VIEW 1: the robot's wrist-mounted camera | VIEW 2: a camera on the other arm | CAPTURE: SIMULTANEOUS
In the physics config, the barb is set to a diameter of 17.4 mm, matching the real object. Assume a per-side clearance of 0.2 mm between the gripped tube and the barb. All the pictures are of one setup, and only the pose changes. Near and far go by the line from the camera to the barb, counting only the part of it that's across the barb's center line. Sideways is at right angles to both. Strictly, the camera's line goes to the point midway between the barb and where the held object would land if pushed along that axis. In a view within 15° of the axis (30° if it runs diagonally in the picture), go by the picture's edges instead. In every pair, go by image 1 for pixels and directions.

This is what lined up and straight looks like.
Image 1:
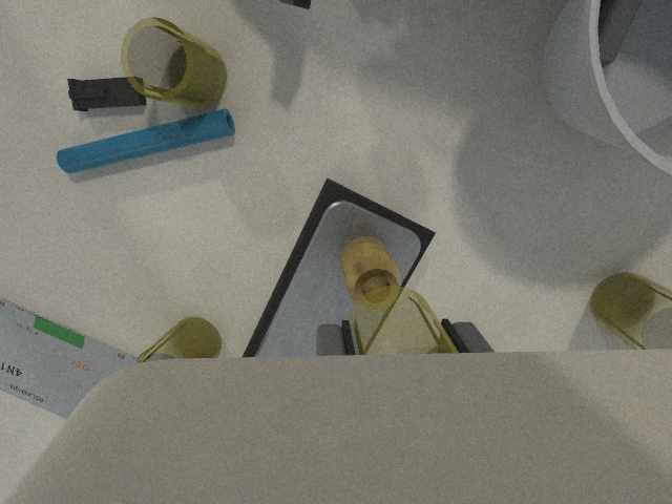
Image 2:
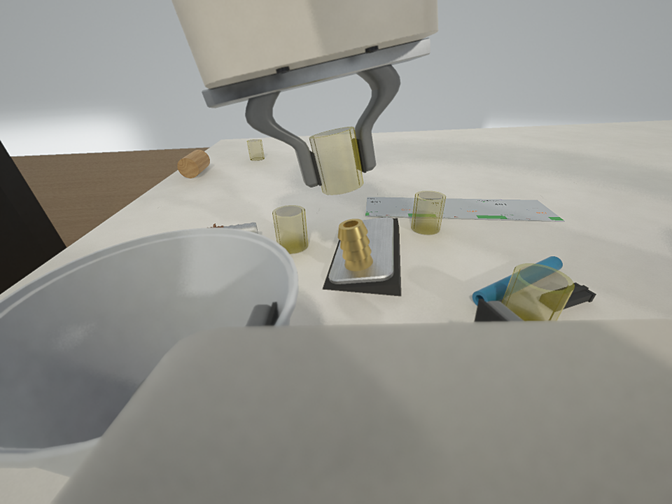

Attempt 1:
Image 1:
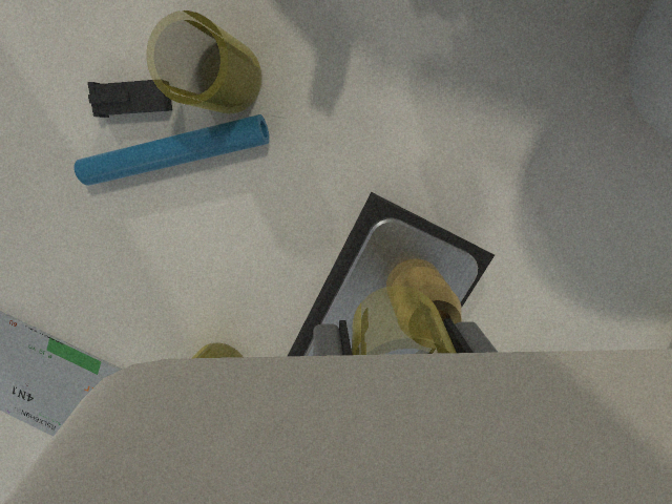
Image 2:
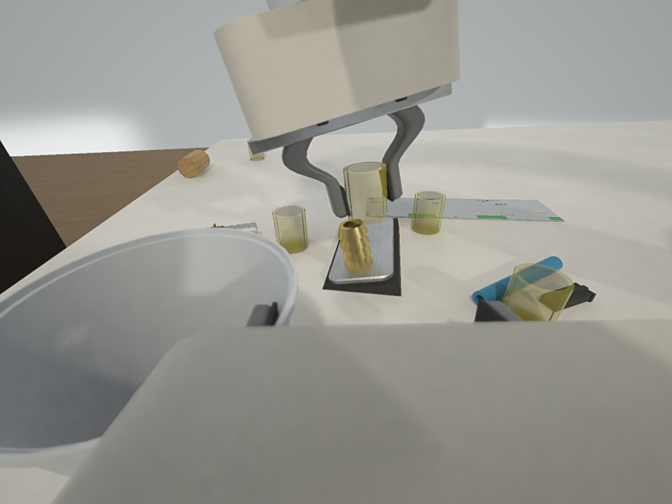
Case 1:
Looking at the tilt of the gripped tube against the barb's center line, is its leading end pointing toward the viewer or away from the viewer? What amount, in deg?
away, 4°
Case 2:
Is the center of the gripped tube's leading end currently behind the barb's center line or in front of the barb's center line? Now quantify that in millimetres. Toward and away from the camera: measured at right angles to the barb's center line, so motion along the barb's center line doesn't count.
in front, 4.8 mm
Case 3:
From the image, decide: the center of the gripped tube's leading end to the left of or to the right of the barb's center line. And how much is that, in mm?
left, 9.1 mm
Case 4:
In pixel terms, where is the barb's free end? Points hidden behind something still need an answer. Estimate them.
[435, 324]

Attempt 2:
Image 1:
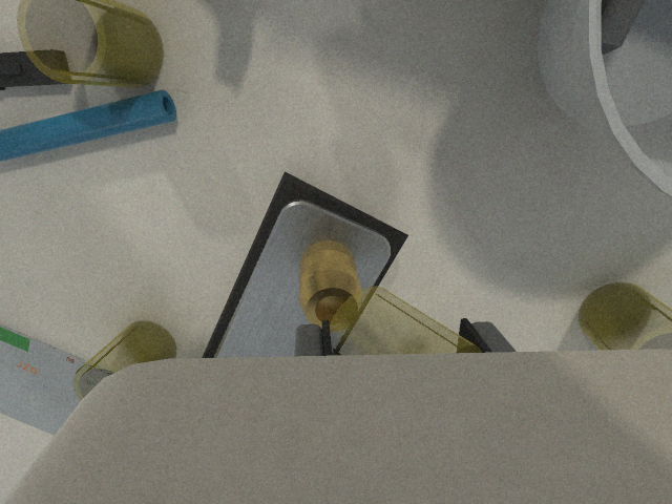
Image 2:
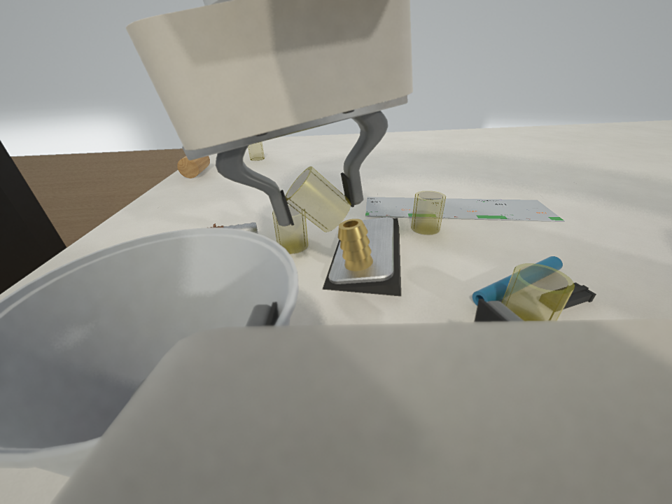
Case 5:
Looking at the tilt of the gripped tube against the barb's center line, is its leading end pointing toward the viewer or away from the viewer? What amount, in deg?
toward, 9°
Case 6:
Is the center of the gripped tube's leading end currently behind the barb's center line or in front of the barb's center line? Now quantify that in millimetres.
behind, 1.2 mm
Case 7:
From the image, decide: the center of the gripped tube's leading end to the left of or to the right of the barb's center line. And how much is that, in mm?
right, 6.4 mm
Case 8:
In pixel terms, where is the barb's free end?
[331, 310]
